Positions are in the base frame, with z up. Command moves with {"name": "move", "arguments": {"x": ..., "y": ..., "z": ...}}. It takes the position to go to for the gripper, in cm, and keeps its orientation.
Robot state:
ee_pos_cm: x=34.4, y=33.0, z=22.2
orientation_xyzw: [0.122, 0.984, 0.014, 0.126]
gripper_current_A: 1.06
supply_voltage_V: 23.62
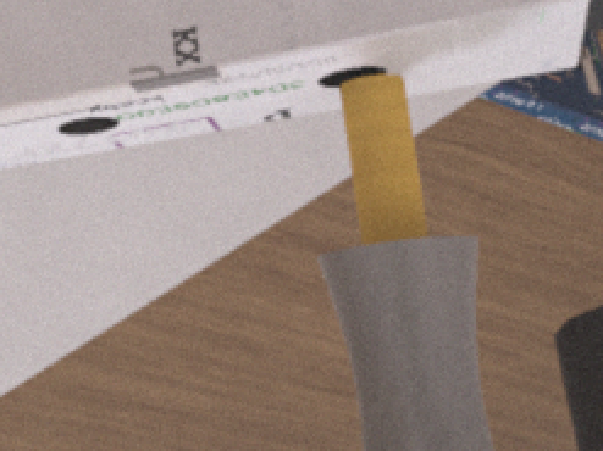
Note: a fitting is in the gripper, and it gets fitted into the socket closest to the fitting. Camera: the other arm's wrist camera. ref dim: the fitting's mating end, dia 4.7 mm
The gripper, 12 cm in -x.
{"name": "move", "arguments": {"x": 22.4, "y": 33.0, "z": 22.2}}
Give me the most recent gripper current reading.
1.06 A
